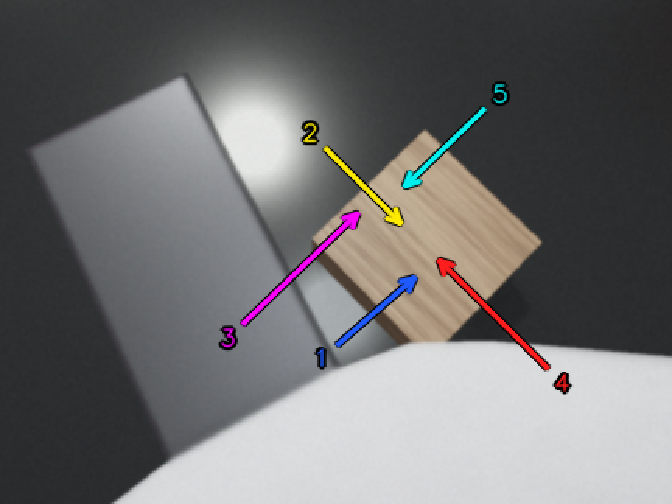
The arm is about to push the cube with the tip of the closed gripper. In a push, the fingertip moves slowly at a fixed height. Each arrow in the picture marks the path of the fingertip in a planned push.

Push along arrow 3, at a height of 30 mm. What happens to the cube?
It slides, and turns clockwise by about 35° (seen from above).
